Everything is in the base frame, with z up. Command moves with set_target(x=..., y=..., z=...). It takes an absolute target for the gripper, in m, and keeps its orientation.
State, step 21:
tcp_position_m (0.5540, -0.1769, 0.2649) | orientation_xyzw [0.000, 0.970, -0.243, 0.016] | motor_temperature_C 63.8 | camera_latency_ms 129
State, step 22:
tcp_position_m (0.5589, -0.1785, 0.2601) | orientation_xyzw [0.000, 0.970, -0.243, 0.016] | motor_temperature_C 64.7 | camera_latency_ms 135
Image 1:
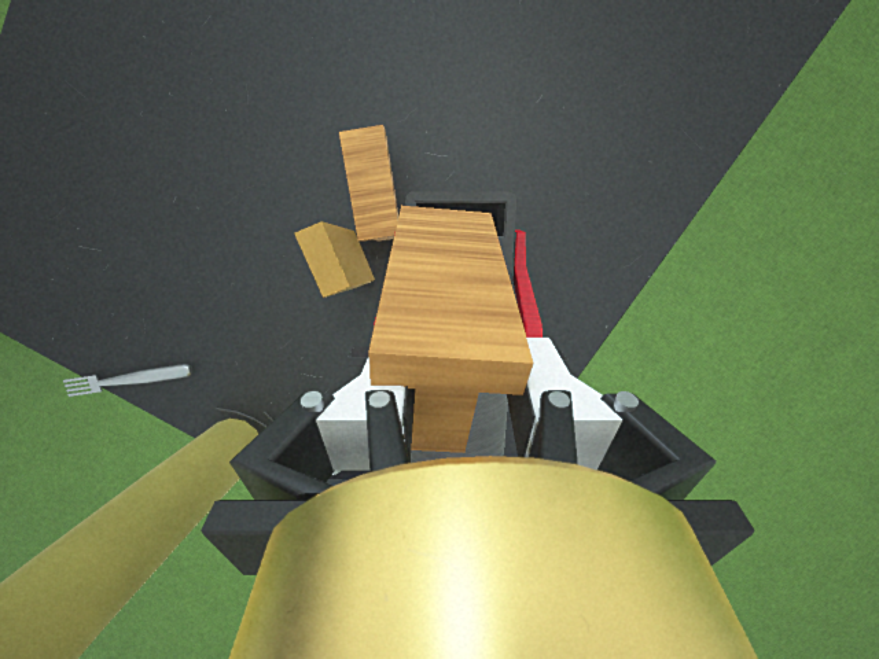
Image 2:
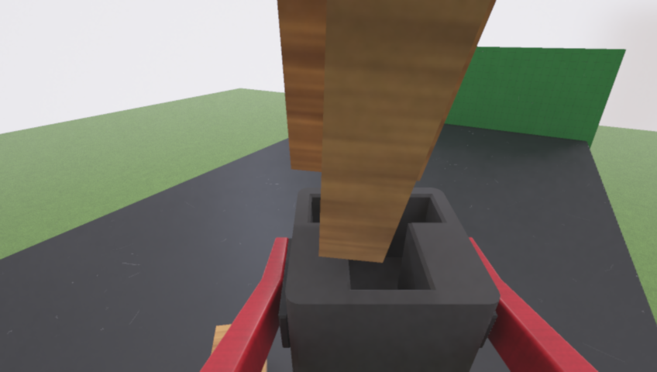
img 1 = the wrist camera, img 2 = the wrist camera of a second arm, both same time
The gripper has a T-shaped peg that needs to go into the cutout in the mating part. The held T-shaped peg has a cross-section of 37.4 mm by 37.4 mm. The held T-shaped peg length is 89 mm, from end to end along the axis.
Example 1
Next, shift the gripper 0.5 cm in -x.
set_target(x=0.5539, y=-0.1785, z=0.2601)
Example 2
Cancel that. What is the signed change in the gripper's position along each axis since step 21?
(0.0049, -0.0016, -0.0048)
